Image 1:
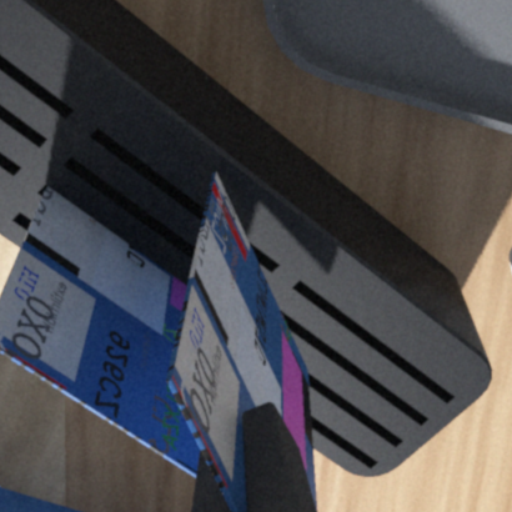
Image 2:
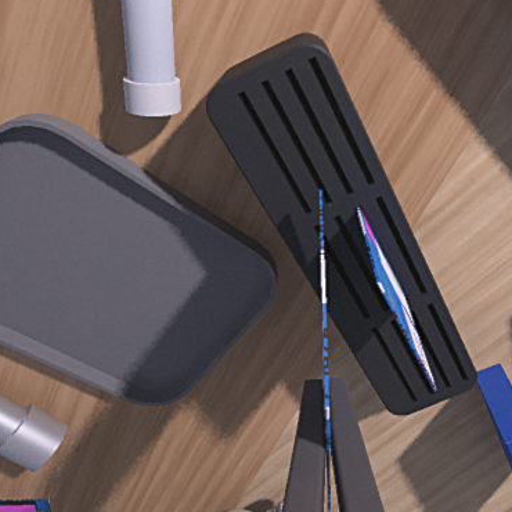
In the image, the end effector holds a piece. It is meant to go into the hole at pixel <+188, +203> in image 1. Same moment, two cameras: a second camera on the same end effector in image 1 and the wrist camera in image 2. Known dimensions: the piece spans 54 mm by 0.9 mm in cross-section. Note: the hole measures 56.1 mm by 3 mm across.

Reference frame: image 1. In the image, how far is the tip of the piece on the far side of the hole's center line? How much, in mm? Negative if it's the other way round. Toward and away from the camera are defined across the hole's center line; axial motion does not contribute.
+14.5
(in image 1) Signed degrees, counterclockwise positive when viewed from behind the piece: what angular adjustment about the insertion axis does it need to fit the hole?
+24
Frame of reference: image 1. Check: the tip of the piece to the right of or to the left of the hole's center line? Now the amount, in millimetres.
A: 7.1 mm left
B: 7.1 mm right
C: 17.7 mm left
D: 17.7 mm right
D
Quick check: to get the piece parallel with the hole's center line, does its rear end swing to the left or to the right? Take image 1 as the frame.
right
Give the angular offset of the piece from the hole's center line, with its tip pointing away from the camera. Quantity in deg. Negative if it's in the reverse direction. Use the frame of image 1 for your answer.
+10
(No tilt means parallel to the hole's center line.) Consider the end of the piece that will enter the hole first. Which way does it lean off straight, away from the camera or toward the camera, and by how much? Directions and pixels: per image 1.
Away from the camera, 10°
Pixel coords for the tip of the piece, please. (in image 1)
(261, 273)
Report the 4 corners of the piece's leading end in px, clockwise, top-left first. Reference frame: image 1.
(215, 178), (218, 176), (305, 364), (302, 365)
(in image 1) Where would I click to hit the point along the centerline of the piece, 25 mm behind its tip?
(259, 325)
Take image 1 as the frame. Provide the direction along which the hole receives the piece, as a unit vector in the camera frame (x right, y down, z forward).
[-0.05, -0.34, 0.94]
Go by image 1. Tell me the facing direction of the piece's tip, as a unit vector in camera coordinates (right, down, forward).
[-0.02, -0.17, 0.99]
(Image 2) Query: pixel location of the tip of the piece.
(321, 243)
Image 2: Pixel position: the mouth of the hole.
(343, 274)
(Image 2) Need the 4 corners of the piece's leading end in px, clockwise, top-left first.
(319, 192), (321, 192), (323, 287), (321, 287)
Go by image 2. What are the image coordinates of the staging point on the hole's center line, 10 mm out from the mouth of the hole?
(345, 288)
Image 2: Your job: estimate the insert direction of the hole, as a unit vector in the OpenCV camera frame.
[-0.10, -0.40, 0.91]
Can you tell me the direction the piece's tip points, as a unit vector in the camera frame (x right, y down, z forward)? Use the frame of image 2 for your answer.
[-0.06, -0.56, 0.83]
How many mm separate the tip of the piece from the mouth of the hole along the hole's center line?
6.7 mm
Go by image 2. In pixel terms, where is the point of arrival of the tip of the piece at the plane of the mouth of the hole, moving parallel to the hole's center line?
(320, 235)
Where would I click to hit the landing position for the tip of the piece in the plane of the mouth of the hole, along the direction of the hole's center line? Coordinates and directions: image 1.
(260, 256)
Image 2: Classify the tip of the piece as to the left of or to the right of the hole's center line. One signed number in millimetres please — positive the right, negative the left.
-7.5
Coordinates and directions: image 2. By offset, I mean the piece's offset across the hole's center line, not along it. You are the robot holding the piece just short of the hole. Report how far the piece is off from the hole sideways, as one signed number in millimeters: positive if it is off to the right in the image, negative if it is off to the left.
-7.5 mm
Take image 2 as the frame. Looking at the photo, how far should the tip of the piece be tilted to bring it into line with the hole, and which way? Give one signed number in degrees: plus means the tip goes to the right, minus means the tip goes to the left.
-3°
